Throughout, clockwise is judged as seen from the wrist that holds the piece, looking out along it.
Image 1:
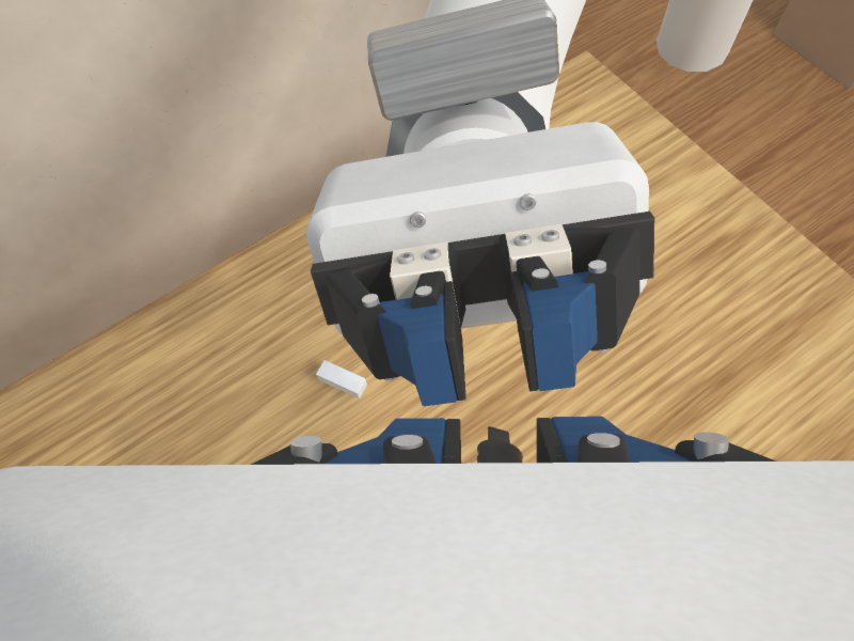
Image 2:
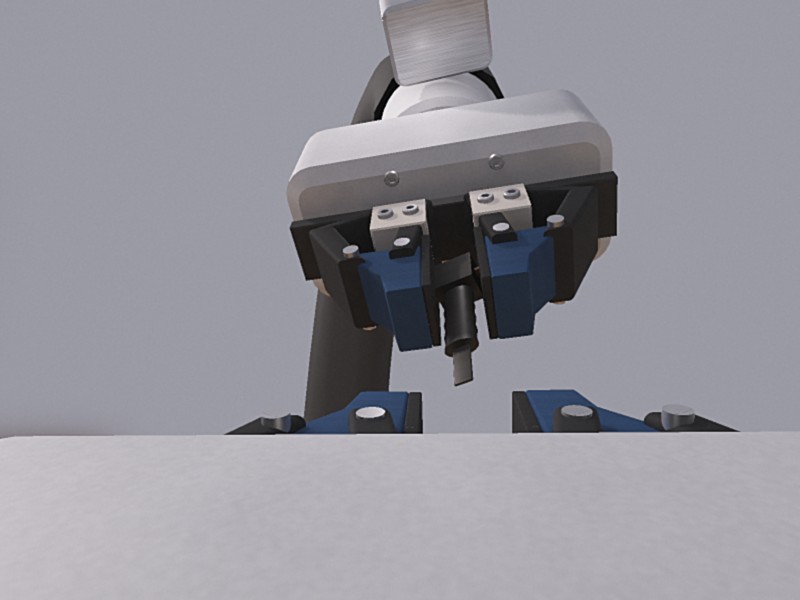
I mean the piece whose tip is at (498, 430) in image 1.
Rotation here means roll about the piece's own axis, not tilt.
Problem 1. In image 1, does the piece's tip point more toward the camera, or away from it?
away
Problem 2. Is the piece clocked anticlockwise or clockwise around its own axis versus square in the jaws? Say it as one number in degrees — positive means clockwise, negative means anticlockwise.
17
